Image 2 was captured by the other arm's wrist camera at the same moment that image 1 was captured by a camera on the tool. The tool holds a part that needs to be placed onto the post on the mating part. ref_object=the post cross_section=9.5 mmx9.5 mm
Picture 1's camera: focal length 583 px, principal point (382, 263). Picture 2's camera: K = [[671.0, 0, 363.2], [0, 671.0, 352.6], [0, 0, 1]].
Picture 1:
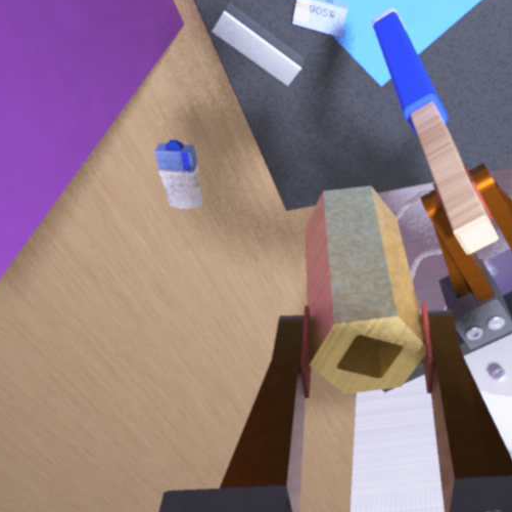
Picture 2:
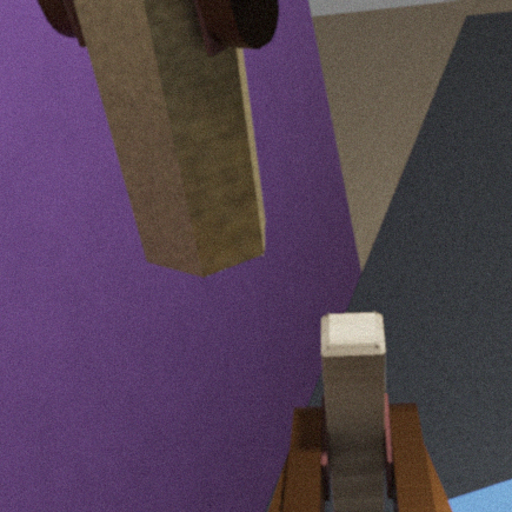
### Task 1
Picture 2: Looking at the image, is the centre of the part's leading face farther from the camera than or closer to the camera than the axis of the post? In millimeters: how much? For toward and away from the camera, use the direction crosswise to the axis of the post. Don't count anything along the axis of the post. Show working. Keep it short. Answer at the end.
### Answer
Picture 2: leading end at (208, 241), post at (352, 327)
Picture 1: leading end at (350, 221), post at (477, 238)
Let g be the gap along the axis, d the offset away from picture 2's camera, and s the offset to the right in picture 2
s ≈ -21.2 mm
In picture 2 it looks 16.1 mm out along the axis: 0.77 g + 0.63 d + 0.09 s = 16.1
In picture 1 it looks -15.8 mm out along the axis: 0.64 g - 0.75 d - 0.18 s = -15.8
Solving: g = 1.2 mm, d = 27.2 mm
Answer: Farther, 27.2 mm
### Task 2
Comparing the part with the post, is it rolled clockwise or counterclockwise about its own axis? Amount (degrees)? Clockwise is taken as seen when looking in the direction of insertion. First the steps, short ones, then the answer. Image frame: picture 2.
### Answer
Across its leading end, its midline runs from (151, 262) to (262, 222)
Matched to the post, that would run from (147, 243) to (269, 239)
So it's rolled about 33° counterclockwise
Answer: Counterclockwise, 33 deg
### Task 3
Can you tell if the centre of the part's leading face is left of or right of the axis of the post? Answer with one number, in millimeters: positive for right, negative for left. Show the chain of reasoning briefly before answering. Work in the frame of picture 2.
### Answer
Leading end at (208, 241), post at (352, 327)
Gap along the axis ≈ 1.0 mm
Pushed straight on, it lands at (209, 246)
Its miss has a component of 130.1 px left
Scale that way ≈ 6.15 px/mm
Offset = 130.1 / 6.15 = 21.2 mm
Answer: -21.2
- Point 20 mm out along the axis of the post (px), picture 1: (498, 288)
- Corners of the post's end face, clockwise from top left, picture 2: (326, 312), (377, 310), (379, 344), (326, 346)
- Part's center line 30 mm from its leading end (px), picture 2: (173, 65)
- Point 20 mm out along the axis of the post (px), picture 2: (347, 210)
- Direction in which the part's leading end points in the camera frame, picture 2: [0.02, 0.75, 0.67]
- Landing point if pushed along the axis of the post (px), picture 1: (350, 219)
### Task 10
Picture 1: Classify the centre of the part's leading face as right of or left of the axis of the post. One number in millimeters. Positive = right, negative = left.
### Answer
-29.9
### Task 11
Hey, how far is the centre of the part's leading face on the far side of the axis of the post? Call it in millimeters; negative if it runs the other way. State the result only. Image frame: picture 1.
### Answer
-17.1
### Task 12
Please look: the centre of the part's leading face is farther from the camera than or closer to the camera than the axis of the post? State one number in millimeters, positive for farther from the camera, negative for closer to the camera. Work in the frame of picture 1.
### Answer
-17.1
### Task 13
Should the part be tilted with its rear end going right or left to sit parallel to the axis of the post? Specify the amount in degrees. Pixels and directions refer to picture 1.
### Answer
0 deg
